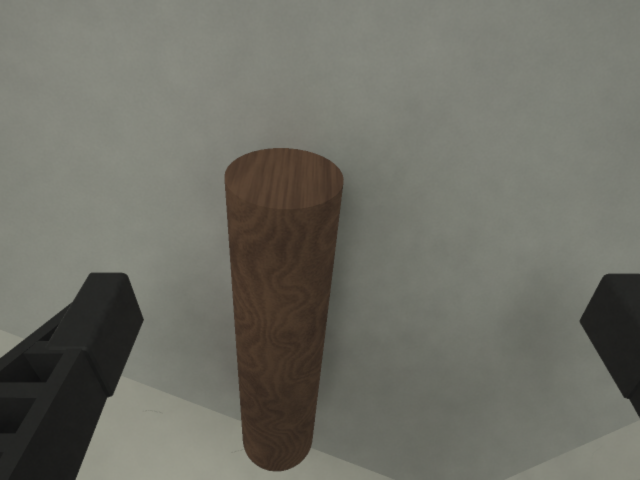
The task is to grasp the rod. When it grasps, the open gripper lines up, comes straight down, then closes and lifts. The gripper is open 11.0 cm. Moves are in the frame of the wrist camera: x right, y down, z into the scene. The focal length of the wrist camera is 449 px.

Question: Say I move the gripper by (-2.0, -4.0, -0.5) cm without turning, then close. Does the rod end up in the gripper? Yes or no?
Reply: No
